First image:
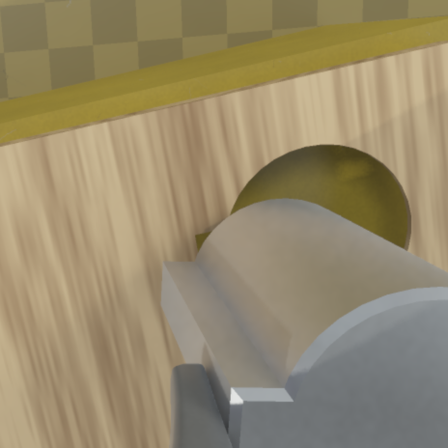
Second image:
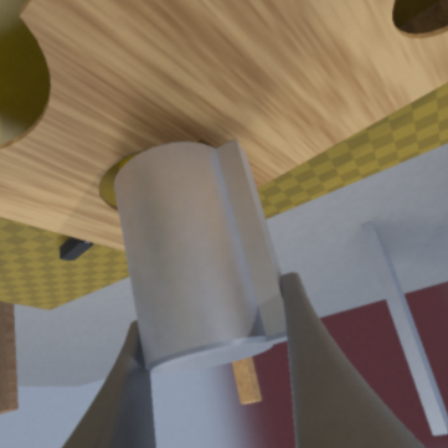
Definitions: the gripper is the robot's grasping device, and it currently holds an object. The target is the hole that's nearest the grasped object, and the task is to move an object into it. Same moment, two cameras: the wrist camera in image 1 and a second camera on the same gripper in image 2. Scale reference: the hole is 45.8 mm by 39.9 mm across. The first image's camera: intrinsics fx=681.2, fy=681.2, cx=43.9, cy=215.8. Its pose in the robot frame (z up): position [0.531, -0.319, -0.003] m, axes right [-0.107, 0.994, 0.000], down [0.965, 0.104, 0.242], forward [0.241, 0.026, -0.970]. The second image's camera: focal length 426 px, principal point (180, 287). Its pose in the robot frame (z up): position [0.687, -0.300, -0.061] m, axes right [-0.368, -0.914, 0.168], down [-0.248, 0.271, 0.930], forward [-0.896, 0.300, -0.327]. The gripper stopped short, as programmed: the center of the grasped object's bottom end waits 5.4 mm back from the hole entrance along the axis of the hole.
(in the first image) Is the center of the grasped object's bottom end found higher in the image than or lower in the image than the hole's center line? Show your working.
Leading end at (276, 283), hole at (318, 236)
Gap along the axis ≈ 5.4 mm
Pushed straight in, it lands at (268, 274)
Its miss has a component of 38.7 px down in the image
Scale that way ≈ 4.43 px/mm
Offset = 38.7 / 4.43 = 8.7 mm
So: Lower

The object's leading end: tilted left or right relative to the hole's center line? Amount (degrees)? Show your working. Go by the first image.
Leading end at (276, 283)
50 mm back along its center line: (389, 394)
If it were straight, that would be at (395, 404)
The difference has a component of 6.8 px left
At about 7.19 px/mm, that's 6.8 / 7.19 = 0.9 mm
Its back end leans asin(0.9 / 50) = 1° that way, so its leading end points right
So: Right, 1°

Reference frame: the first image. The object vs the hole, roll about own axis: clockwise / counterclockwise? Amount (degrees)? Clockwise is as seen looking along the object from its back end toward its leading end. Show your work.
Across its leading end, its midline runs from (270, 358) to (283, 203)
Matched to the hole, that would run from (289, 356) to (263, 205)
So it's rolled about 14° clockwise
So: Clockwise, 14°

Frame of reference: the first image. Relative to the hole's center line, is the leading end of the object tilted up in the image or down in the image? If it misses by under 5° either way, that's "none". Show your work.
Leading end at (276, 283)
50 mm back along its center line: (389, 394)
If it were straight, that would be at (395, 404)
The difference has a component of 10.0 px up in the image
At about 6.57 px/mm, that's 10.0 / 6.57 = 1.5 mm
Its back end leans asin(1.5 / 50) = 2° that way, so its leading end points down in the image
So: none

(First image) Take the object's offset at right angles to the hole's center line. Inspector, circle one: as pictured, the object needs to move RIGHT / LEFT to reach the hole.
Right
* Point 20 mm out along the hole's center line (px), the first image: (360, 265)
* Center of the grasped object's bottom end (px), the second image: (170, 176)
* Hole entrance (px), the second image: (155, 186)
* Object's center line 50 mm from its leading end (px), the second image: (204, 325)
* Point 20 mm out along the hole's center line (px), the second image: (164, 236)
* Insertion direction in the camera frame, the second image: [-0.17, -0.93, 0.33]
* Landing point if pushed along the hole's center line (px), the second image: (168, 162)

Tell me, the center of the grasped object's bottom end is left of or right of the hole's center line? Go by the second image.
Right

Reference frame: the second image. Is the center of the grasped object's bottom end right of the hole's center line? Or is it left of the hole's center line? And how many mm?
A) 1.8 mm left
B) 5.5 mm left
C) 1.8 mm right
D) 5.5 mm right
D

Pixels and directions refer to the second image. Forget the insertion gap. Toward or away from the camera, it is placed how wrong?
Too much toward the camera

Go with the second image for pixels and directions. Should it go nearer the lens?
No
